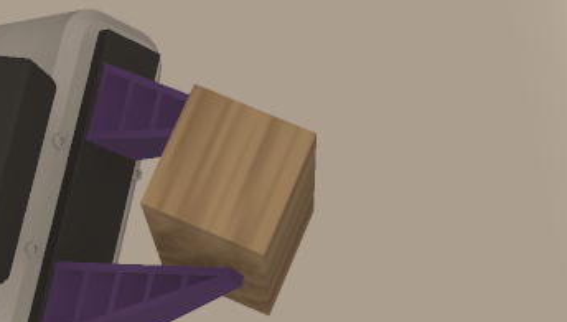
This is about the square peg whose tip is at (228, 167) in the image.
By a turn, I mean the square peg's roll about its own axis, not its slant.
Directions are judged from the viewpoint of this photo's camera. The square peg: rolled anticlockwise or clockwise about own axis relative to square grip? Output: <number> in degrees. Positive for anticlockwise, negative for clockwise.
-12
